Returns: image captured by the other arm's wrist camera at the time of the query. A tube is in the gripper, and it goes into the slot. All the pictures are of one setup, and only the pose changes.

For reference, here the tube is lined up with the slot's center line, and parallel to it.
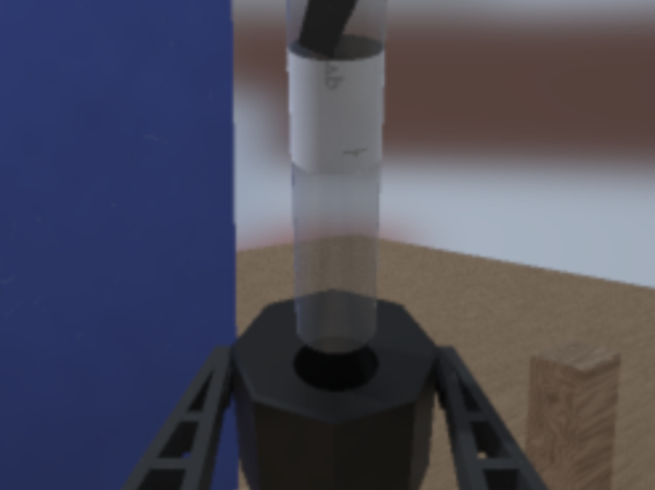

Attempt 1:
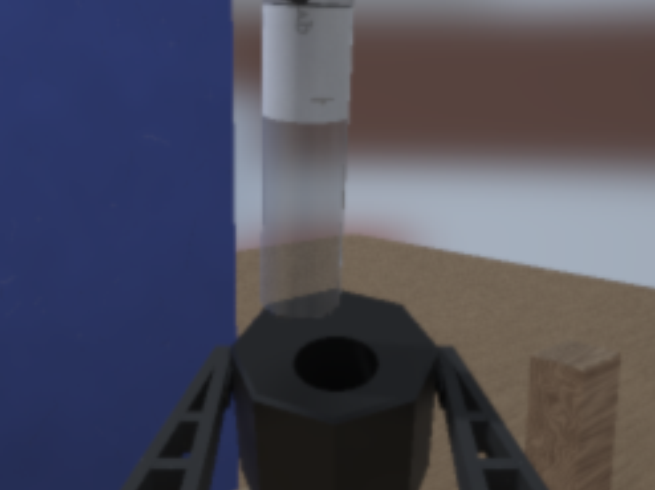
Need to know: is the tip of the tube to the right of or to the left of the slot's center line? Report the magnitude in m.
0.0077 m left

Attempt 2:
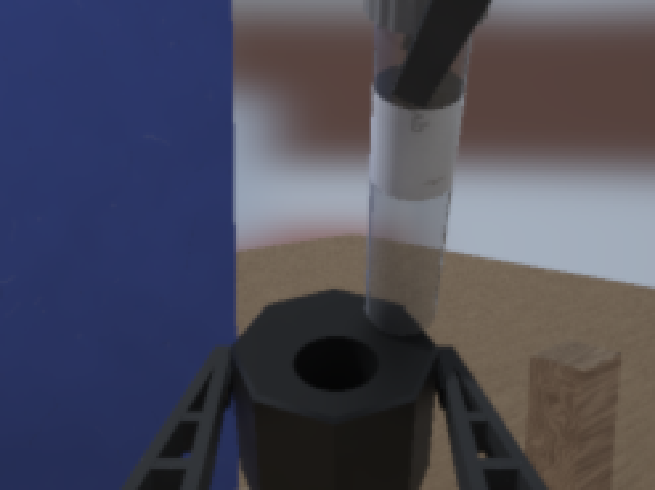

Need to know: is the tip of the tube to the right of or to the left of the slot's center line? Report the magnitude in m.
0.0147 m right

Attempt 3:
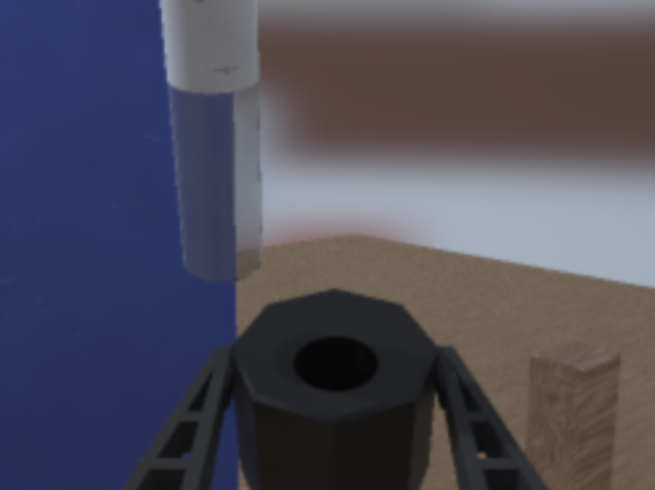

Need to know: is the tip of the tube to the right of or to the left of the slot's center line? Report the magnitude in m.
0.0239 m left
